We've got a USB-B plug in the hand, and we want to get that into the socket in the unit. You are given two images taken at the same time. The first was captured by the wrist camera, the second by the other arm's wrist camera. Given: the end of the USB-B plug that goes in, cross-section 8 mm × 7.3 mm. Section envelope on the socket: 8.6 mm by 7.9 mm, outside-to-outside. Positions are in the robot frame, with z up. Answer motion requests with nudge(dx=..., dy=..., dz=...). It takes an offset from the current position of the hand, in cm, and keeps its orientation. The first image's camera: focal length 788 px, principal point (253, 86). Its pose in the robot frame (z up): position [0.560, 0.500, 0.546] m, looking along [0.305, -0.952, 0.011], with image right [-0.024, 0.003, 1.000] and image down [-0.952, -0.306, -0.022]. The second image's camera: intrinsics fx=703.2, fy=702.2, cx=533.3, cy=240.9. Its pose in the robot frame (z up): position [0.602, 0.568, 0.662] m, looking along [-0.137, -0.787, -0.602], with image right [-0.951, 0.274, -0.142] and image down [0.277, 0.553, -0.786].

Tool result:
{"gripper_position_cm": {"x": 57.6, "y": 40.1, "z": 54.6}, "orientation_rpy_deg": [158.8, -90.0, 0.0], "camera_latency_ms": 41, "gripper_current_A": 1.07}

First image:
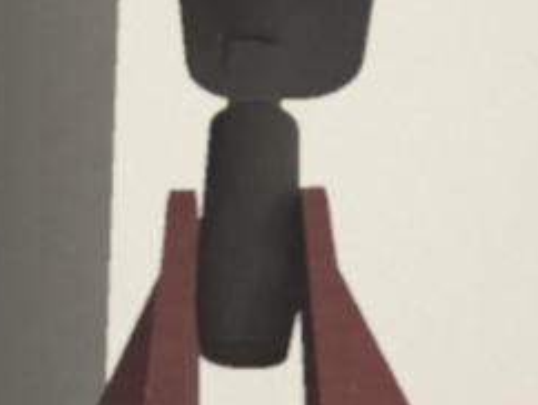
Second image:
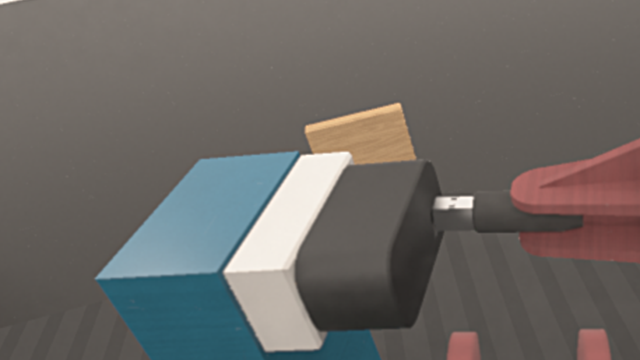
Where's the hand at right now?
{"x": 57.6, "y": 40.1, "z": 54.6}
